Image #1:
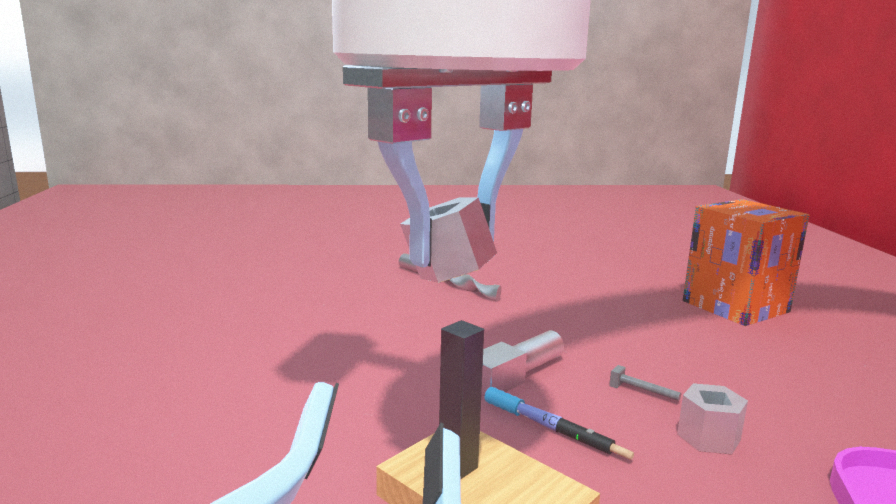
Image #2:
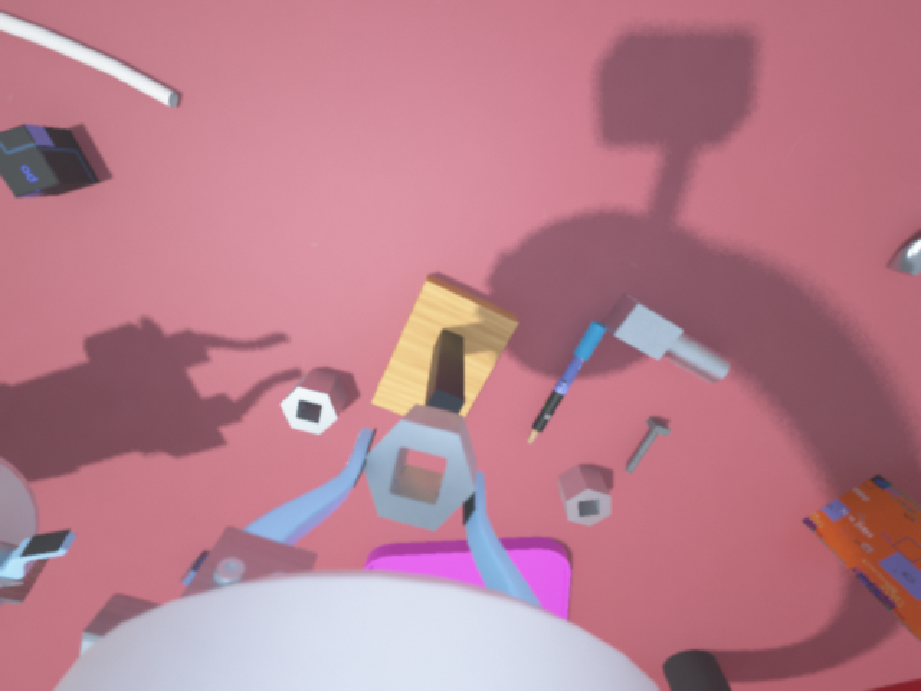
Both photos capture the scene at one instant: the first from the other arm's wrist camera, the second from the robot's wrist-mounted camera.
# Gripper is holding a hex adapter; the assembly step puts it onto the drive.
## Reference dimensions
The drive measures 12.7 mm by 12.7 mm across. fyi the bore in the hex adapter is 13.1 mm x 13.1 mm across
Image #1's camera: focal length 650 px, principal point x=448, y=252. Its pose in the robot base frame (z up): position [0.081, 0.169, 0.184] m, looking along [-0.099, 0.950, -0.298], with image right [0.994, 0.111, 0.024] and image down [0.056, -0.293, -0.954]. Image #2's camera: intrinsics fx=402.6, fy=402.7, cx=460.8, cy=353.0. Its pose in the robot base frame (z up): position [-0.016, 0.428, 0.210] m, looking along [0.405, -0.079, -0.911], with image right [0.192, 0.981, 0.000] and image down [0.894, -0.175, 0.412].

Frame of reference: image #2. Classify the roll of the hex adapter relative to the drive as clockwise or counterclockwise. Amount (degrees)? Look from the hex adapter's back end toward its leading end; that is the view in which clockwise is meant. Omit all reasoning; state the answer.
12° counterclockwise

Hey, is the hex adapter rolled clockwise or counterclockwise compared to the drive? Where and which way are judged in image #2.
Counterclockwise

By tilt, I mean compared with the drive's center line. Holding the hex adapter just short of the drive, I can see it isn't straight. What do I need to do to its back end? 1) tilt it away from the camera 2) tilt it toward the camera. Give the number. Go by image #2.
1

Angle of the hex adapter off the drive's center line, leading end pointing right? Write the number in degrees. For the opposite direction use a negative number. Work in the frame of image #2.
6

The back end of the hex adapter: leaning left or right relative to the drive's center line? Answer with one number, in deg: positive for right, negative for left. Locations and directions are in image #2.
-6

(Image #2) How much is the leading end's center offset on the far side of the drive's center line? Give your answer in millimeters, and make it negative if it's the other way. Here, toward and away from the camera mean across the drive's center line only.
-1.1

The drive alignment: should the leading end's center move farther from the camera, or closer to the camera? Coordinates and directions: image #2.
Farther

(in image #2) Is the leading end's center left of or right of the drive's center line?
Left

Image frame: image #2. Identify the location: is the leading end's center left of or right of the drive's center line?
Left
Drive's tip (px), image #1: x=462, y=328
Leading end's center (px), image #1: x=458, y=266
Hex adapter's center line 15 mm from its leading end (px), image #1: x=445, y=229
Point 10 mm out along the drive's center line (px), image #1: x=463, y=305
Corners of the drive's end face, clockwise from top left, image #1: x=440, y=328, x=461, y=319, x=485, y=329, x=464, y=338
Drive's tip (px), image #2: x=443, y=407
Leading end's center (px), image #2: x=430, y=449
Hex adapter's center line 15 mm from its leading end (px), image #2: x=422, y=465
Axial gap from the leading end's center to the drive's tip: 26.9 mm
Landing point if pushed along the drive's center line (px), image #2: x=435, y=404
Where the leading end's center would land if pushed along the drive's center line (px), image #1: x=456, y=331

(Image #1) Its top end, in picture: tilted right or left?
left

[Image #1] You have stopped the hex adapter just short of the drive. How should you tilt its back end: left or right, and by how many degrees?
Right, 21°
